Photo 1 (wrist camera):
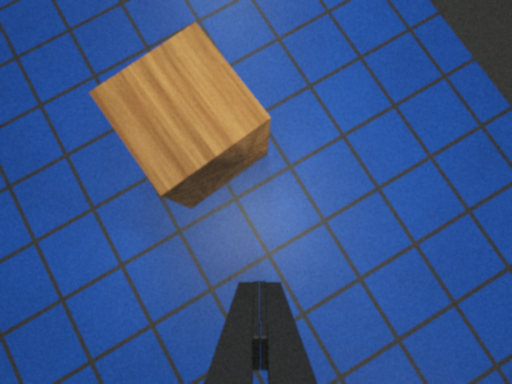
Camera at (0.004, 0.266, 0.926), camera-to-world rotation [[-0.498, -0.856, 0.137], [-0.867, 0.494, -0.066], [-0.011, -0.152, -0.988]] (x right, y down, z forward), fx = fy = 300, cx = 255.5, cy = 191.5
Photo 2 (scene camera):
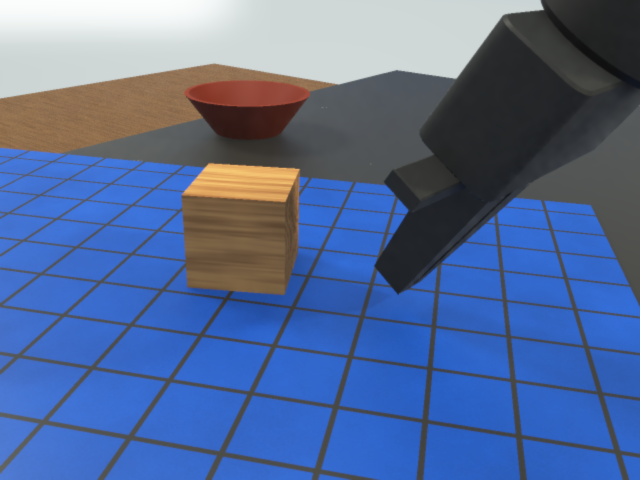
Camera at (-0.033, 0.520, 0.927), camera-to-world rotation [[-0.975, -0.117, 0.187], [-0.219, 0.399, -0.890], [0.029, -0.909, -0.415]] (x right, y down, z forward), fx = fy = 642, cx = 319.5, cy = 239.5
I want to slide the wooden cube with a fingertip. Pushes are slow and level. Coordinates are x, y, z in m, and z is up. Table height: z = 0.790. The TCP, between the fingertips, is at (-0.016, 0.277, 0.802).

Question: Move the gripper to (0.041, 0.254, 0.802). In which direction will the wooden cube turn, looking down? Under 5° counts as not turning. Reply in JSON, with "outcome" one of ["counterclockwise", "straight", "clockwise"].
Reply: {"outcome": "counterclockwise"}

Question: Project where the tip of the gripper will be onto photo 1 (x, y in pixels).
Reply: (239, 149)

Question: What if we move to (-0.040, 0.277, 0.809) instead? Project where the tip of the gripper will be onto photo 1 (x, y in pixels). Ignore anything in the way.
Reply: (293, 360)

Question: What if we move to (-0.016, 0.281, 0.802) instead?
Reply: (251, 300)

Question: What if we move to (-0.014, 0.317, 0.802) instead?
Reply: (167, 345)
